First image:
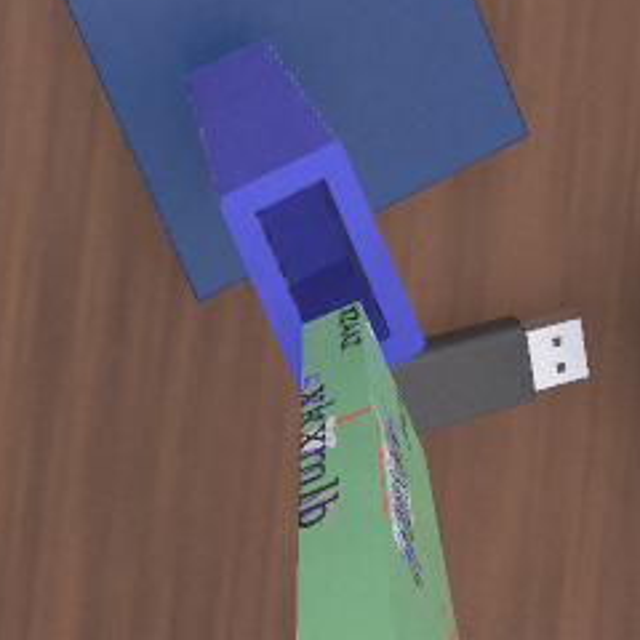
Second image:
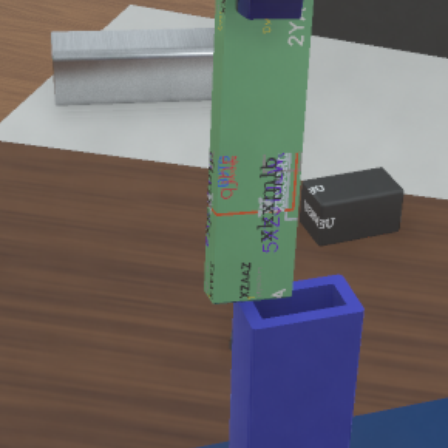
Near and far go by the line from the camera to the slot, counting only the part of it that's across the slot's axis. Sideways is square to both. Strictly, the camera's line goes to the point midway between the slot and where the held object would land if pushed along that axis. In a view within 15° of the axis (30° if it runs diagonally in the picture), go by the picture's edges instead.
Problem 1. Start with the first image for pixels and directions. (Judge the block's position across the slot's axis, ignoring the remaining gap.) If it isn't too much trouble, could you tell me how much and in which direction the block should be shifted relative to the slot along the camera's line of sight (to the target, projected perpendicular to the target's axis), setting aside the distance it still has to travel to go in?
13.0 mm toward the camera
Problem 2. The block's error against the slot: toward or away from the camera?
Away
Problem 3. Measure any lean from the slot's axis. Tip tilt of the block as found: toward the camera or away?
As found, the tip is tilted 5° away from the camera.
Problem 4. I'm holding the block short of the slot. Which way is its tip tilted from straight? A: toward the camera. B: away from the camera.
B
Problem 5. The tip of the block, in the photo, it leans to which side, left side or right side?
right
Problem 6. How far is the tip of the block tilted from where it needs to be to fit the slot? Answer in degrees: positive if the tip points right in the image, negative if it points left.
+10°
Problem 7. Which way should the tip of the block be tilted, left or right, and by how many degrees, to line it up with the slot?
Left, 10 degrees
